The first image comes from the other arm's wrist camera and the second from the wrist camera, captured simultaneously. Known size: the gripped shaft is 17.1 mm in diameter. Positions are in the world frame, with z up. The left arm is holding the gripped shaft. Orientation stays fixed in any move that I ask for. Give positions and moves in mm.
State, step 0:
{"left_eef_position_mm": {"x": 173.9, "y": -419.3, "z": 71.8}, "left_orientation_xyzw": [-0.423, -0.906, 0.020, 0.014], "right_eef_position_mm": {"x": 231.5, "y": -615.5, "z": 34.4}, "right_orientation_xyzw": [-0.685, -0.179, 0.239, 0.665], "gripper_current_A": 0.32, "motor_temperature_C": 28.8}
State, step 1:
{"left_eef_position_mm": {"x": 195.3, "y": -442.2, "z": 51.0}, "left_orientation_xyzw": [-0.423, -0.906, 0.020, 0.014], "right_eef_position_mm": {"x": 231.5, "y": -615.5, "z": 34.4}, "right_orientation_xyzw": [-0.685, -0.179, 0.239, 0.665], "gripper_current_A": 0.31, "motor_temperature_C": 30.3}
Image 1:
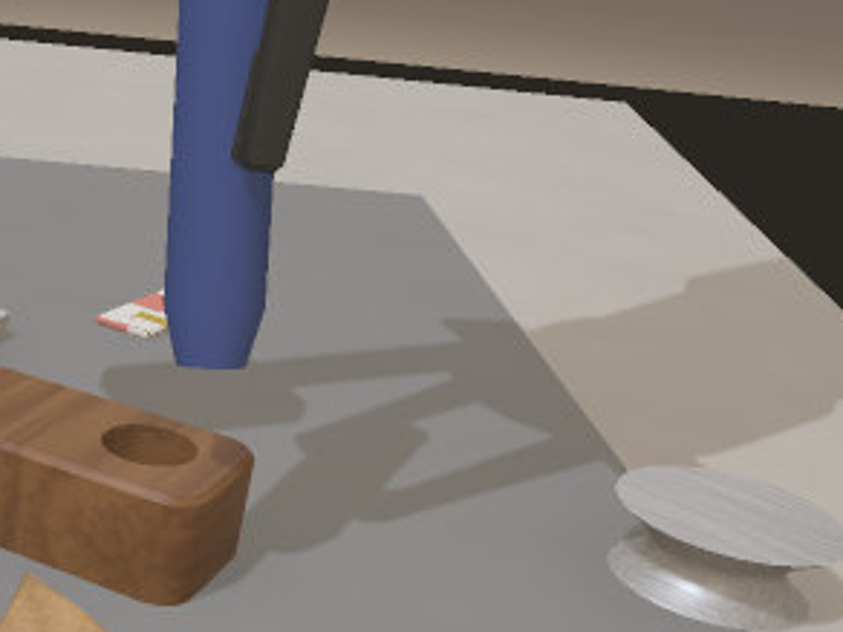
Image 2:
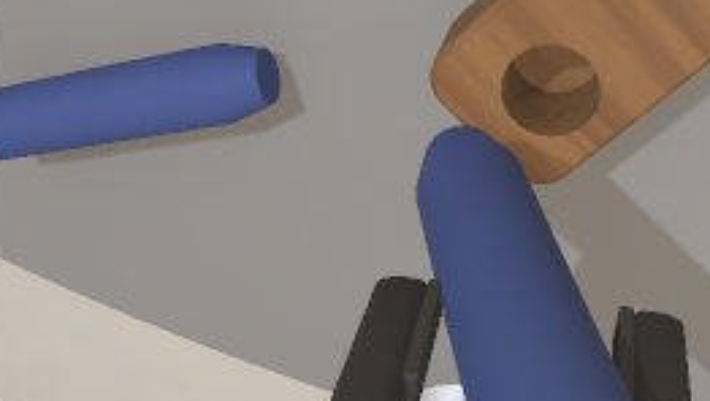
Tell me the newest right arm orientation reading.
[-0.685, -0.179, 0.239, 0.665]
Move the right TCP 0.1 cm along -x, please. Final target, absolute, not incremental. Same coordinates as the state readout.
{"x": 230.5, "y": -615.5, "z": 34.4}
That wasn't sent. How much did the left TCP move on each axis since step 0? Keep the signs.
{"x": 21.4, "y": -22.9, "z": -20.8}
